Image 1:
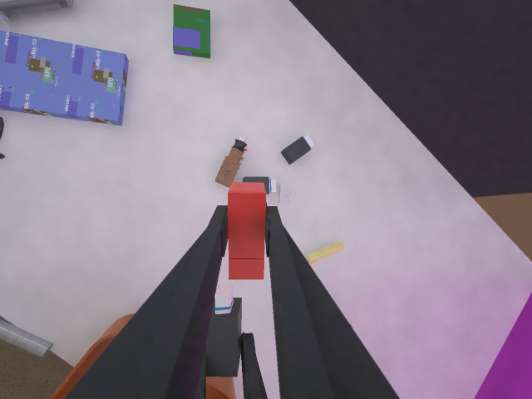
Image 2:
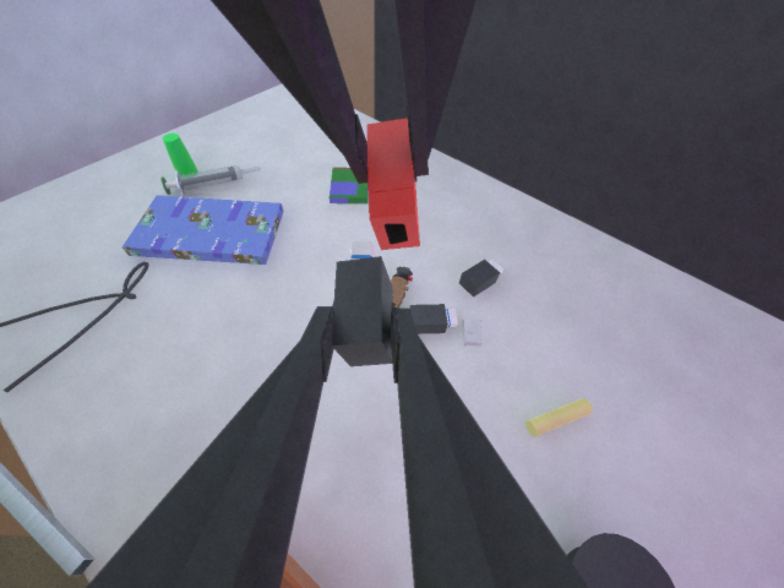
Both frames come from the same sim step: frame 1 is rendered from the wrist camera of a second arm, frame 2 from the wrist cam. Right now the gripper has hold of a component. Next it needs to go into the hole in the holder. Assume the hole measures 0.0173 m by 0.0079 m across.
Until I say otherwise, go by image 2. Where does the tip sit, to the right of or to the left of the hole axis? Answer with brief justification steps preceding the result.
Tip at (366, 253), hole at (396, 233)
Gap along the axis ≈ 9.7 mm
Pushed straight in, it lands at (366, 229)
Its miss has a component of 30.5 px to the left
Scale that way ≈ 2.58 px/mm
Offset = 30.5 / 2.58 = 11.8 mm
=> left
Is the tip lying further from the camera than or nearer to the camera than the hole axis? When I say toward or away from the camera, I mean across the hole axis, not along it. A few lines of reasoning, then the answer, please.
Image 2: tip at (366, 253), hole at (396, 233)
Image 1: tip at (225, 288), hole at (247, 266)
Let g be the gap along the axis, d the offset away from image 2's camera, and s the offset to the right in image 2
s ≈ -11.8 mm
In image 2 it looks 6.4 mm out along the axis: 0.88 g + 0.47 d + 0.02 s = 6.4
In image 1 it looks 11.1 mm out along the axis: 0.88 g - 0.48 d - 0.06 s = 11.1
Solving: g = 9.7 mm, d = -4.0 mm
=> nearer
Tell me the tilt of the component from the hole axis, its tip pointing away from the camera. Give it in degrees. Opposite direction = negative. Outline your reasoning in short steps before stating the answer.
If it were straight, the component would be seen about 65° from end-on
It's seen about 54° from end-on
Its tail end leans 65 - 54 = 11° nearer to the camera, so its tip points further from the camera
=> 11
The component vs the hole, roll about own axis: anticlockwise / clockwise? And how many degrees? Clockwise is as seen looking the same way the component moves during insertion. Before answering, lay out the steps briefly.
Across its tip, its midline runs from (357, 254) to (375, 251)
Matched to the hole, that would run from (357, 254) to (375, 252)
So it's rolled about 2° anticlockwise
=> 2° anticlockwise
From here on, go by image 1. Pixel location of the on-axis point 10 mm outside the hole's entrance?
(247, 282)
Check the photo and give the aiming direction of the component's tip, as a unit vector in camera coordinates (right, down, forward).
[0.02, -1.00, -0.07]
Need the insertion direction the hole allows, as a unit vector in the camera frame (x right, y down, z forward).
[0.02, -0.97, -0.26]
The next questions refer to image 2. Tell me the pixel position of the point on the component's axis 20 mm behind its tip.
(365, 300)
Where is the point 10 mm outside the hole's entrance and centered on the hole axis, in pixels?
(397, 257)
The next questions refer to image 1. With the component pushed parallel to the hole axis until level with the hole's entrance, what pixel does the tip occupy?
(225, 271)
